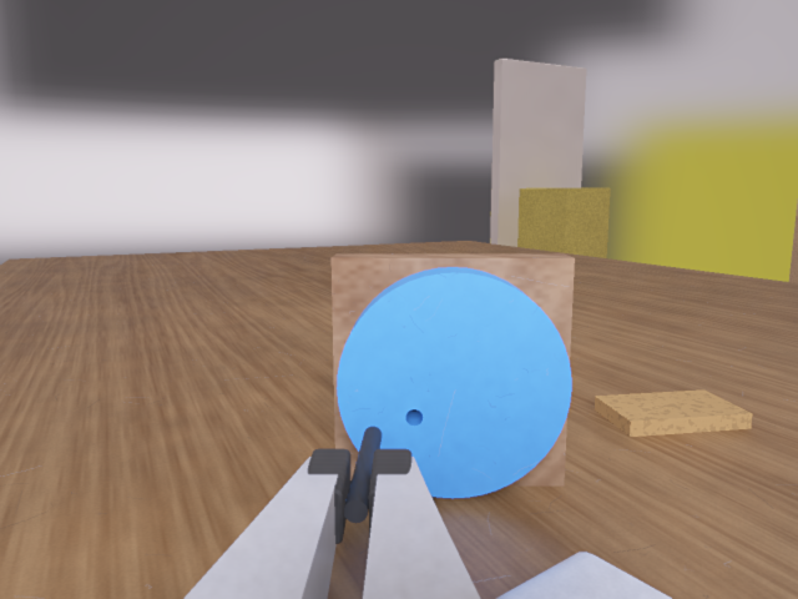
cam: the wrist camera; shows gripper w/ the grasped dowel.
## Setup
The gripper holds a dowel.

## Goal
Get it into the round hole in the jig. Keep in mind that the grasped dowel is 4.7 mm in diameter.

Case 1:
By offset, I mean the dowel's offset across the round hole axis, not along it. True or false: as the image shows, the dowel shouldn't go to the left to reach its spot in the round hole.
True
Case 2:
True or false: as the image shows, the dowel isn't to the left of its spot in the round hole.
False
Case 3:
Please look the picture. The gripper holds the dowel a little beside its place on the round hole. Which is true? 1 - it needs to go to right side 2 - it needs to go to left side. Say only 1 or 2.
1
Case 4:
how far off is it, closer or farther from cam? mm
closer, 4.1 mm
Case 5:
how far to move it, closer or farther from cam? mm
farther, 4.1 mm
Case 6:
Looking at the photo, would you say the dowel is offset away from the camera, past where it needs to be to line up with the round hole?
No
